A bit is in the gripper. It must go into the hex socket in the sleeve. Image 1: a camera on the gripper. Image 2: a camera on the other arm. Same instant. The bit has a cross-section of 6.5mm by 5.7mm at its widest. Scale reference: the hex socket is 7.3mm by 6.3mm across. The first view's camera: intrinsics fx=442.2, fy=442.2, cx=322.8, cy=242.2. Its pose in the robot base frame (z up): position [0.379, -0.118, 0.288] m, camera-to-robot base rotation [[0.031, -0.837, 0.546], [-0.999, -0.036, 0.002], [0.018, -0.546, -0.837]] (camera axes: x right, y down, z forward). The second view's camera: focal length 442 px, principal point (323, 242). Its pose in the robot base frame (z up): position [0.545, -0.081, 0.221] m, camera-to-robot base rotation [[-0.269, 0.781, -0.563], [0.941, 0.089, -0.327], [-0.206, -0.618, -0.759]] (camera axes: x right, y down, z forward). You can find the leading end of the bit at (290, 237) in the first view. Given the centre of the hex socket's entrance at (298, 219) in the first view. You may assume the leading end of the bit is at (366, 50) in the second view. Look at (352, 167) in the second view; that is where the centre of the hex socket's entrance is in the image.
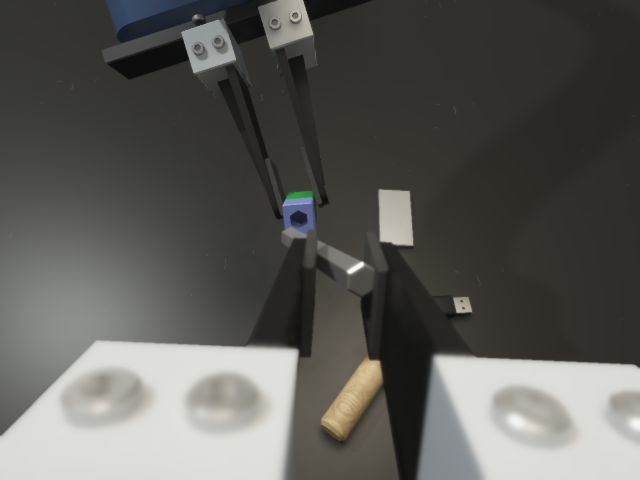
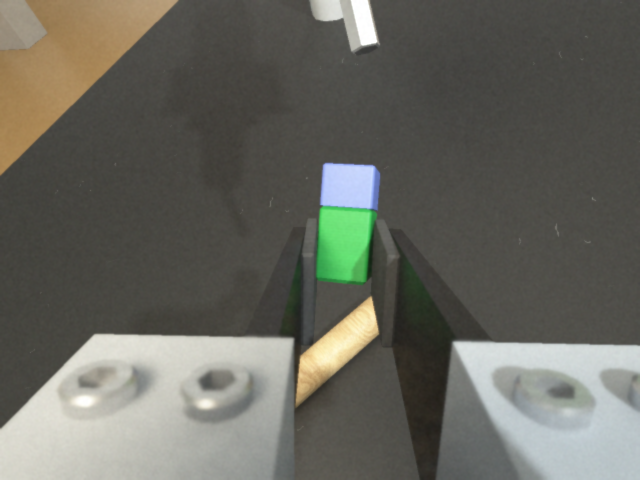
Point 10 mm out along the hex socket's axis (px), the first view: (296, 226)
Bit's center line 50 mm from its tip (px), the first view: (339, 266)
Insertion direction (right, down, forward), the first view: [0.01, -0.29, 0.96]
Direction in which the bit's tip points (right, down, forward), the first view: [-0.27, -0.13, 0.95]
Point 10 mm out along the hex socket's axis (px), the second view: (356, 122)
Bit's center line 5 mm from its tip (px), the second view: (360, 26)
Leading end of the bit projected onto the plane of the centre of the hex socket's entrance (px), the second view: (356, 167)
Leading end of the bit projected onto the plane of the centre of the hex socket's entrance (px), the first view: (295, 217)
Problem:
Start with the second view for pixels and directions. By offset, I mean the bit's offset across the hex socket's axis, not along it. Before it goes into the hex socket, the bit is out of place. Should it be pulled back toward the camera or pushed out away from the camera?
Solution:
Pushed out
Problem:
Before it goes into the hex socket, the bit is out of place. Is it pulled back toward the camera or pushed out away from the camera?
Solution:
Pulled back
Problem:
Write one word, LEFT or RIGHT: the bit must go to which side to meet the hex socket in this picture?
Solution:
LEFT
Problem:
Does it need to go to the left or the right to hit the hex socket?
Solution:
left
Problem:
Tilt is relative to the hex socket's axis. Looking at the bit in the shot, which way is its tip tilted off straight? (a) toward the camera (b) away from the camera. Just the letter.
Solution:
b
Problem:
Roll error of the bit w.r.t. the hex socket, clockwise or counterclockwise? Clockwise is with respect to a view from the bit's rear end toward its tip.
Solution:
Clockwise
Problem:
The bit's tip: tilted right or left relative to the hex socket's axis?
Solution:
Right
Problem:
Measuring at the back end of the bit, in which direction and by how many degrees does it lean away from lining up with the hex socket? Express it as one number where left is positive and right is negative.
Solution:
+18.3°
